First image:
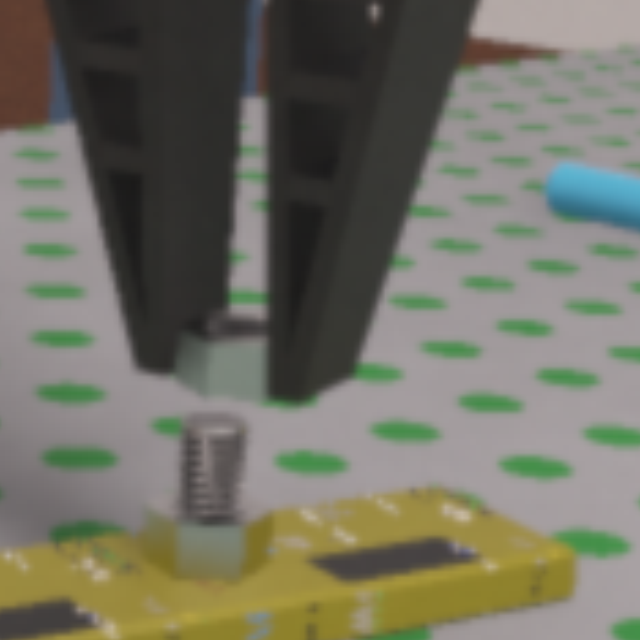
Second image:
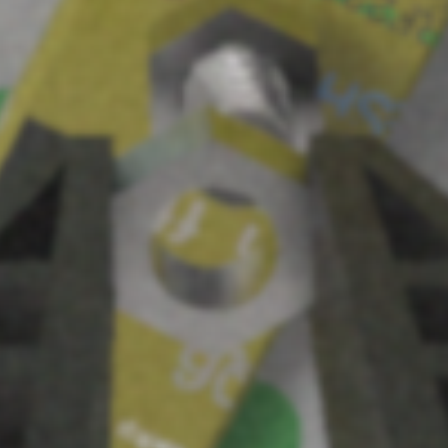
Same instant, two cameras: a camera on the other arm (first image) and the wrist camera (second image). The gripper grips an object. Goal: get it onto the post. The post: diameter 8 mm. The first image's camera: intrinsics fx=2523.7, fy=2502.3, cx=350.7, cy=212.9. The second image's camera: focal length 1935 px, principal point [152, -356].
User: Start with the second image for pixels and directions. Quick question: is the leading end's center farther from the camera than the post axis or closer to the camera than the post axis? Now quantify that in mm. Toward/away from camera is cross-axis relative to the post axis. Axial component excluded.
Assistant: Farther, 1.3 mm
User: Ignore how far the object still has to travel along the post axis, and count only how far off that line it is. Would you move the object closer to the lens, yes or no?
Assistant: Yes
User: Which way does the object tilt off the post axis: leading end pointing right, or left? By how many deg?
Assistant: 0°
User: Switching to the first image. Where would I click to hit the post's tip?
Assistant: [214, 420]
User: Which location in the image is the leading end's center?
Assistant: [240, 384]
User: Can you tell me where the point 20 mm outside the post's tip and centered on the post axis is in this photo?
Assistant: [225, 250]
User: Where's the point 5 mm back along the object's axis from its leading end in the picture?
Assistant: [242, 343]
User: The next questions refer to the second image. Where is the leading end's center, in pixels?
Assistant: [210, 207]
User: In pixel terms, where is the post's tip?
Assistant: [241, 158]
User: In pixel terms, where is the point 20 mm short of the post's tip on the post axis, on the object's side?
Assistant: [255, 301]
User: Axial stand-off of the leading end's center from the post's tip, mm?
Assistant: 4.4 mm
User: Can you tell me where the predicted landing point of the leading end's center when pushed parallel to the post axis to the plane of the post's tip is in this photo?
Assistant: [209, 178]
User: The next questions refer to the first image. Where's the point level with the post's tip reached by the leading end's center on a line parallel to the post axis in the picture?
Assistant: [238, 421]
